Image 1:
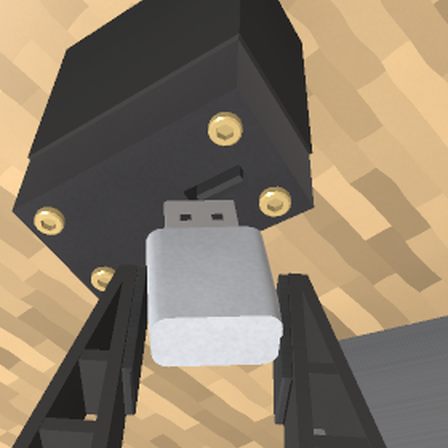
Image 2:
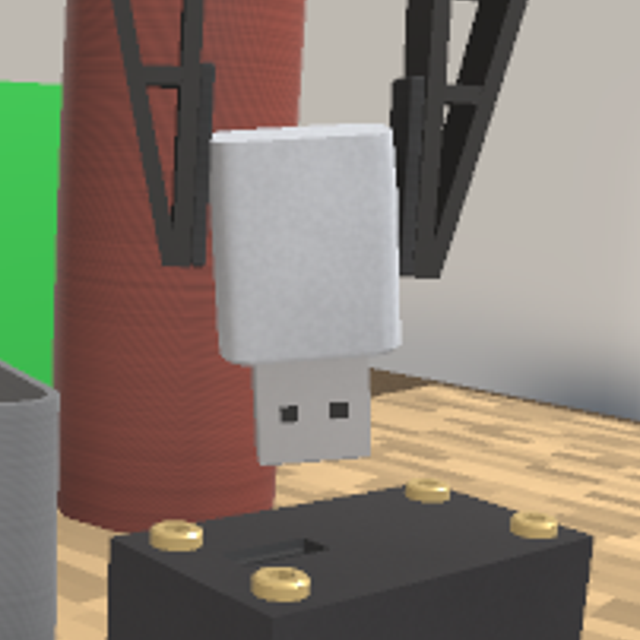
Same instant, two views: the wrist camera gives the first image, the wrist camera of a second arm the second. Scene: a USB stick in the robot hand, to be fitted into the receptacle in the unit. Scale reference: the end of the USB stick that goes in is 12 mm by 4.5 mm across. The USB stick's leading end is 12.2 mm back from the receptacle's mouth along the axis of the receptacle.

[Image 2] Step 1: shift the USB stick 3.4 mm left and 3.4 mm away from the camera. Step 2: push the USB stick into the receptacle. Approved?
Not yet. Swing the USB stick's tail end 5.7° right and 8.2° away from the camera, pivoting on its tip. Roll it 33.7° counterclockwise, as seen from its tail end. Then make that move, and slide it straight in.
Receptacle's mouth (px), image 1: (216, 187)
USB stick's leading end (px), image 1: (198, 211)
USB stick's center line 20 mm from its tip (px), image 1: (207, 279)
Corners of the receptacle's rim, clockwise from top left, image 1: (182, 192), (238, 164), (252, 182), (196, 209)
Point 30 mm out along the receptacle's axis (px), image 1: (210, 299)
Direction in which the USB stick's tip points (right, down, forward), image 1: [-0.04, -0.63, 0.77]
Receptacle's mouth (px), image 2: (275, 551)
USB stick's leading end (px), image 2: (313, 455)
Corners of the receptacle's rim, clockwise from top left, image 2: (219, 554), (303, 537), (331, 548), (246, 566)
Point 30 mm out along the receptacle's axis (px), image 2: (291, 285)
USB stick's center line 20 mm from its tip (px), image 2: (305, 274)
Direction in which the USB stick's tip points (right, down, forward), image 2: [0.05, 0.94, 0.34]
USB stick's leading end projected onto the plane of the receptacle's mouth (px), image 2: (306, 563)
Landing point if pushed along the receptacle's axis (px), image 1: (202, 169)
